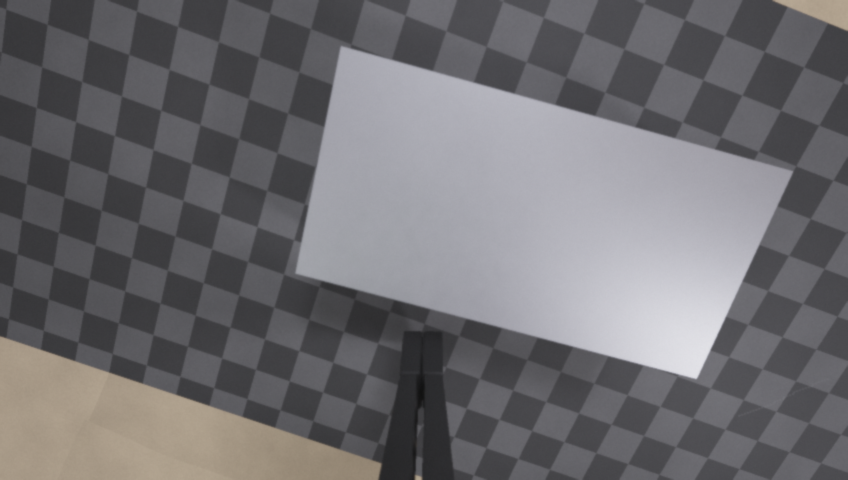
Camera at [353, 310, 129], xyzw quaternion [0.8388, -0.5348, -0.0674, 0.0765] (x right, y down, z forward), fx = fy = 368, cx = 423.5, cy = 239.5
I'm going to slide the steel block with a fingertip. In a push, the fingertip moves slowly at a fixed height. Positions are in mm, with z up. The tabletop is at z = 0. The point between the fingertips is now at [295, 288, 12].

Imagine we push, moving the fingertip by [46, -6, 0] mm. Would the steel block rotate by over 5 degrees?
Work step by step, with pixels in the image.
The push goes from [423, 349] to [499, 238].
In the image, it goes mostly up.
The center of mass is at [516, 214]. Projected to the push's height, it's at [512, 212].
The push's line passes through the center of mass.
Pushing up, through the center of mass, slides it with almost no turn.
Answer: No
